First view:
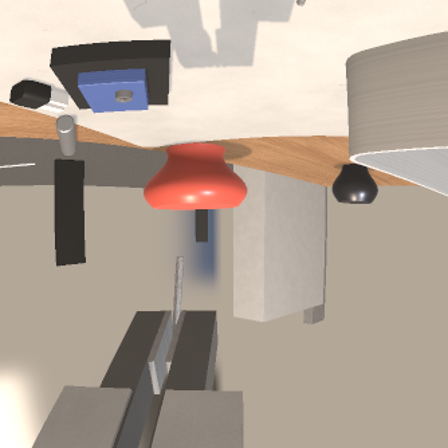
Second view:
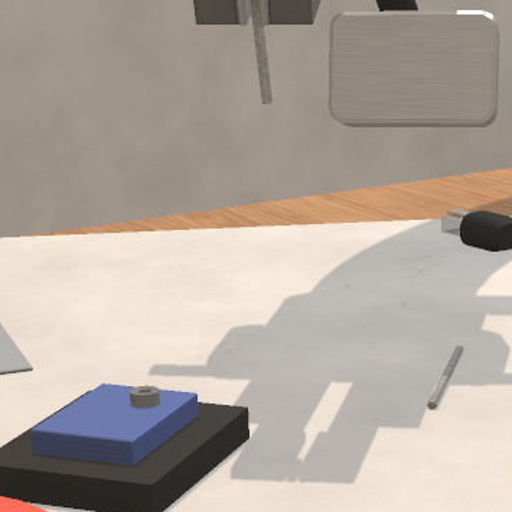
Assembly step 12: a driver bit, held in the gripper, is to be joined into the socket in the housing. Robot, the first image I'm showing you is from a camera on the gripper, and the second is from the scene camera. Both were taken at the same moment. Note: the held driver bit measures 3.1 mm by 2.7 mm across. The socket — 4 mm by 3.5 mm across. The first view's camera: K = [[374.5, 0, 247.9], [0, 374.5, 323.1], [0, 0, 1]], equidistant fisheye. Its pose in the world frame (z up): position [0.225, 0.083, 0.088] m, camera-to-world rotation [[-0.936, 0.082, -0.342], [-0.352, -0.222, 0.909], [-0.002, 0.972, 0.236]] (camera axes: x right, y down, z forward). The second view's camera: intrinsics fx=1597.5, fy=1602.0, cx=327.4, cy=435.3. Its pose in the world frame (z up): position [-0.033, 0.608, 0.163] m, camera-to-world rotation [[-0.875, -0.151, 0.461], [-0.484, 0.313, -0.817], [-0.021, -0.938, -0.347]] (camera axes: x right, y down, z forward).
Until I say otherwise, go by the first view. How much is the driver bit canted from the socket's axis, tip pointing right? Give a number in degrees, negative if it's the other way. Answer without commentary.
5.0
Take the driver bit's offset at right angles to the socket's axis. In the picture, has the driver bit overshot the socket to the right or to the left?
It has overshot to the right.
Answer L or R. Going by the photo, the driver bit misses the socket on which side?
R
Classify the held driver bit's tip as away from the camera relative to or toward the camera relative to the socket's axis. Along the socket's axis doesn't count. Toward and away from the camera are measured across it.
toward
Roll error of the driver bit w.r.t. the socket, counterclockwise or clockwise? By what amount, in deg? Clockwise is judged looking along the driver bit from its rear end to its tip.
Hard to tell from this view: somewhere between 25.0 degrees clockwise and 27.0 degrees counterclockwise. A closer look or another angle would help.
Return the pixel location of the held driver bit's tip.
(180, 256)
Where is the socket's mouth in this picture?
(123, 99)
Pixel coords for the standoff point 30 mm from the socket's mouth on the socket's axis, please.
(121, 158)
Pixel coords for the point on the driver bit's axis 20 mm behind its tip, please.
(177, 308)
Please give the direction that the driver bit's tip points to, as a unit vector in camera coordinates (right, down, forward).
[0.09, -0.97, -0.22]
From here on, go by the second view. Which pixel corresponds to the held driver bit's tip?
(267, 103)
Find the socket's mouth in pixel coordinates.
(144, 390)
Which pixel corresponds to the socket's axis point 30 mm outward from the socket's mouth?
(137, 286)
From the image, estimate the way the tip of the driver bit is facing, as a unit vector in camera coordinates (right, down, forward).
[0.11, 0.94, 0.32]
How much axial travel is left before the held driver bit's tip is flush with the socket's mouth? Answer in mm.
75.8 mm
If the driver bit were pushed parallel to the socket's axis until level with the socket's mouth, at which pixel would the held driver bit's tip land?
(276, 364)
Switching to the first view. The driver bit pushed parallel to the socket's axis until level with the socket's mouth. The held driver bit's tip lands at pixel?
(182, 70)
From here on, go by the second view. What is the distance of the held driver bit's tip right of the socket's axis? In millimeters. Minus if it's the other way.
38.1
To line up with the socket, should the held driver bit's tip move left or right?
left
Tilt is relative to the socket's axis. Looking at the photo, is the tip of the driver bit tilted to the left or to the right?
To the right.
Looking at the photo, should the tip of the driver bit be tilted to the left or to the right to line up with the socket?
To the left.
